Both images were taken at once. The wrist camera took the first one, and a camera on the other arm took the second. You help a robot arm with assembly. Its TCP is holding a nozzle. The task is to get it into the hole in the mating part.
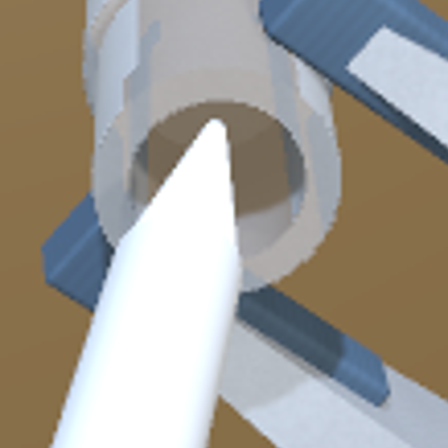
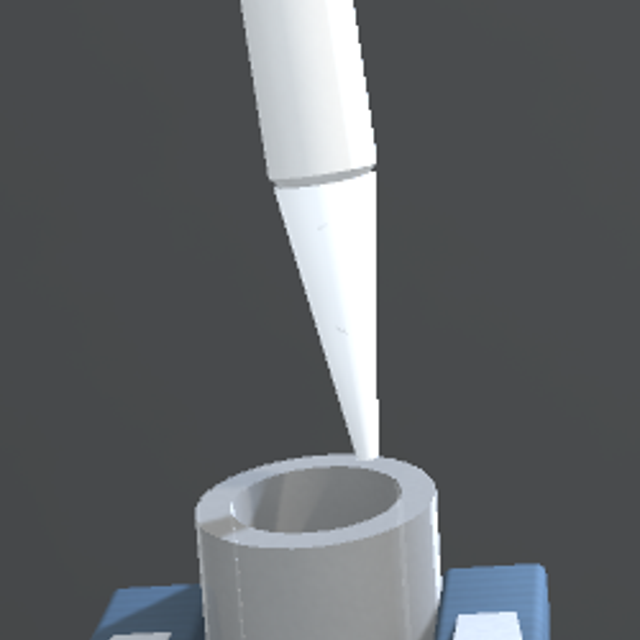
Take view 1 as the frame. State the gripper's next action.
Tilt the nozzle's tail end 8° right, pivoting on its tip. Move the nozzle 6.2 mm away from the camera. Then push it straight in.
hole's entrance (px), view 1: x=218, y=182
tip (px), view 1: x=215, y=131
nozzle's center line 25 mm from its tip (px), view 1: x=183, y=249
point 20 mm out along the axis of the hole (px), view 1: x=224, y=274
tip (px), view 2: x=367, y=457
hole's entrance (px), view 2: x=316, y=498
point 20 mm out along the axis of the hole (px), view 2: x=302, y=301
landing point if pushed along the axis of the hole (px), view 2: x=369, y=480
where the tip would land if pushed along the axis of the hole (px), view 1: x=214, y=121
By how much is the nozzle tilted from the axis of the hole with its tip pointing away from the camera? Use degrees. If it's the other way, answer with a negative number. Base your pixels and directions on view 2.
-6
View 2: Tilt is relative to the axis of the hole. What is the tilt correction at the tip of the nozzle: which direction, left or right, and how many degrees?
Left, 5°
